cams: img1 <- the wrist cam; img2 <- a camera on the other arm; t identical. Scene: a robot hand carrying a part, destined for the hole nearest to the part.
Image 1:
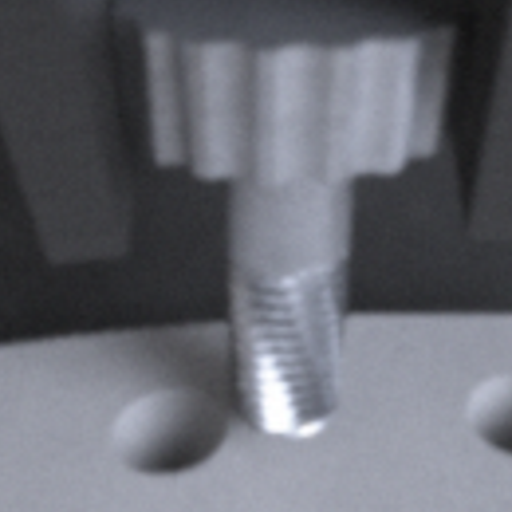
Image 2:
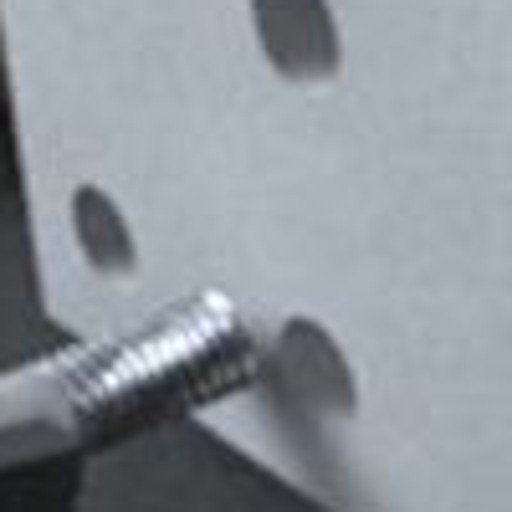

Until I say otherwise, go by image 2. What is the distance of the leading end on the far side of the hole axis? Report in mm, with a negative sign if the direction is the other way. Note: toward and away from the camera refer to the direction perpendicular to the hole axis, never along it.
7.3

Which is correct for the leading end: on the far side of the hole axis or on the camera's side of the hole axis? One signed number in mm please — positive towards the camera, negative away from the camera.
-7.3

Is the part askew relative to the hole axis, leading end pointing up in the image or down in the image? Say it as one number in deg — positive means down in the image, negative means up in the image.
2
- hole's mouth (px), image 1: (169, 430)
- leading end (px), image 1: (286, 402)
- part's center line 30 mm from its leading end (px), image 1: (292, 31)
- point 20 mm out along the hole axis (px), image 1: (128, 213)
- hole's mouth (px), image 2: (317, 373)
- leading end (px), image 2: (227, 341)
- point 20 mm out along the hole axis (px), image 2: (83, 490)
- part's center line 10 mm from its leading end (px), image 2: (112, 390)
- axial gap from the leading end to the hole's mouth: 1.4 mm
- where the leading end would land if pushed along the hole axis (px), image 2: (243, 333)
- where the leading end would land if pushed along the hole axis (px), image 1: (286, 415)
